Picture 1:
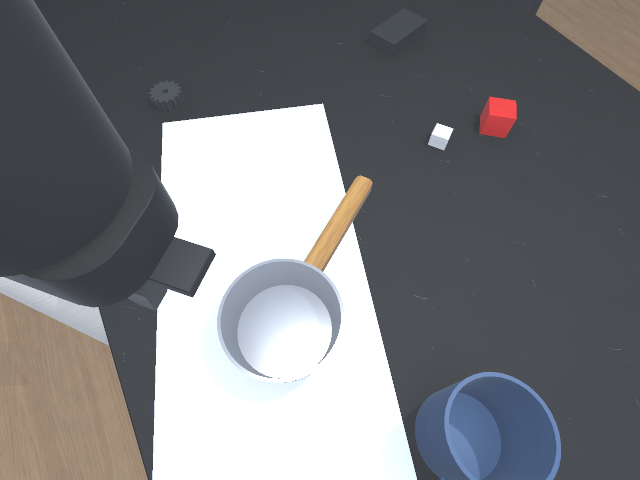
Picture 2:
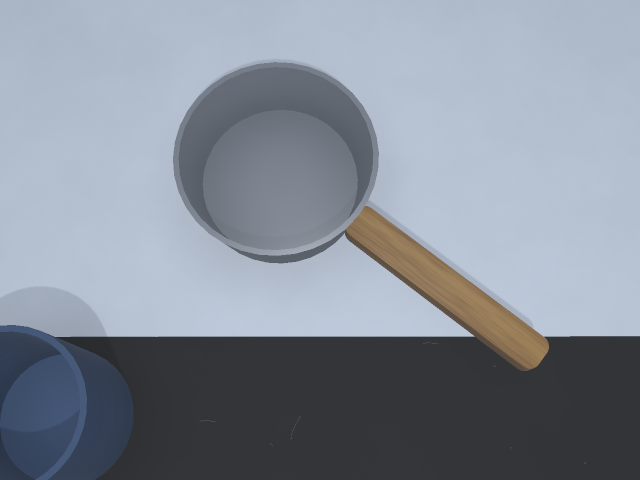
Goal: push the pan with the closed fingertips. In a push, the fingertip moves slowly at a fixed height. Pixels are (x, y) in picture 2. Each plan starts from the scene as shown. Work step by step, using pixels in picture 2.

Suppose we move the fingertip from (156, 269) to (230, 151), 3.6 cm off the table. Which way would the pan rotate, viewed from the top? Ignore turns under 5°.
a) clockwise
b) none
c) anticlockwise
Center of mass: (291, 183)
Looking along the push, its line passes 4.2 cm left of the center of mass.
Pushing on the left turns it clockwise.
Answer: a

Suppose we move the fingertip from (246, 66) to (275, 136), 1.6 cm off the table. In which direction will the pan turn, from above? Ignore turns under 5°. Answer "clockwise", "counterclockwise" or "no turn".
Center of mass: (291, 183)
Looking along the push, its line passes 0.2 cm left of the center of mass.
That leaves almost no lever to turn it.
Answer: no turn

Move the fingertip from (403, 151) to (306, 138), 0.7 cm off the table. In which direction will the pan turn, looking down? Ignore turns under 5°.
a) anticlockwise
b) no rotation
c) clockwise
Center of mass: (291, 183)
Looking along the push, its line passes 3.7 cm right of the center of mass.
Pushing on the right turns it counterclockwise.
Answer: a

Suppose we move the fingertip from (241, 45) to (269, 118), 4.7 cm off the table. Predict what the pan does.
Center of mass: (291, 183)
The line of the push goes through the center of mass.
That leaves almost no lever to turn it.
Answer: It slides along with almost no turn.
